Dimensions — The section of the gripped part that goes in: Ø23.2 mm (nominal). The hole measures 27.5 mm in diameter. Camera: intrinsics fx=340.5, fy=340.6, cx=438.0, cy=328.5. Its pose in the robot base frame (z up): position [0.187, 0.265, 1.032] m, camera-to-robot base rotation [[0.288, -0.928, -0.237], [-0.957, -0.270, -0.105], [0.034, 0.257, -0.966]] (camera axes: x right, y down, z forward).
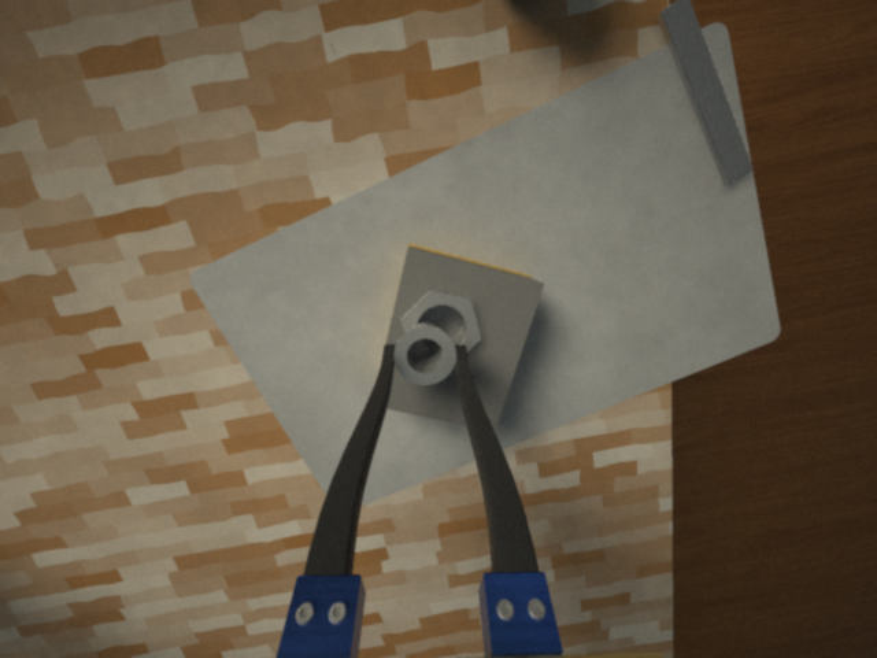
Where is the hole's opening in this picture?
(441, 329)
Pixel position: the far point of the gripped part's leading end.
(426, 361)
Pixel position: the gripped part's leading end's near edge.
(423, 322)
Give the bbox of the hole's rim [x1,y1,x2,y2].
[417, 306, 465, 352]
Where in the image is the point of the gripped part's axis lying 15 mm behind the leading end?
(425, 351)
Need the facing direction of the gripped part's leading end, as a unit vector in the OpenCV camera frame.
[-0.05, -0.26, 0.96]
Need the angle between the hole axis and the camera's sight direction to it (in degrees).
15
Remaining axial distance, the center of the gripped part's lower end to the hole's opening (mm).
Unclear from this far: roughly 0 to 18 mm. A closer look would help.
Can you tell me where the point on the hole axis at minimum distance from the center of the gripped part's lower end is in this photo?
(441, 330)
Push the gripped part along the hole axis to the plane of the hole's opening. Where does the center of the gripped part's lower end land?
(424, 341)
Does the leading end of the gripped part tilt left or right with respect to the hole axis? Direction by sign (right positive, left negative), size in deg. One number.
-1
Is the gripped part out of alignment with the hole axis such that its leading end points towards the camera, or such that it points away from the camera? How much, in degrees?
0 degrees
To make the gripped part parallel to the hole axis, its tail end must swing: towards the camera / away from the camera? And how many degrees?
0 degrees
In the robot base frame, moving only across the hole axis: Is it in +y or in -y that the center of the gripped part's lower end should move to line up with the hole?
-y
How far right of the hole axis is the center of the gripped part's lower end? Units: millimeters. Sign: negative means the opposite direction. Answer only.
-10.0
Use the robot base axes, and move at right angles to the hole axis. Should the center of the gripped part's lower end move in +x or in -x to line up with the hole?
+x
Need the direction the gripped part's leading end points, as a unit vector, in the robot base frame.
[0.00, 0.01, -1.00]
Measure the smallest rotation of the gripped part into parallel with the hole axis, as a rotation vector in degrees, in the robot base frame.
[-1, 0, 0]
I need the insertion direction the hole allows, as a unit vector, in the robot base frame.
[0.00, 0.00, -1.00]
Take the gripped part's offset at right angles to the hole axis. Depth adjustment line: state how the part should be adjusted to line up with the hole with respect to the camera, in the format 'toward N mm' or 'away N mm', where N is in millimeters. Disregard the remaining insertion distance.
toward 6.3 mm
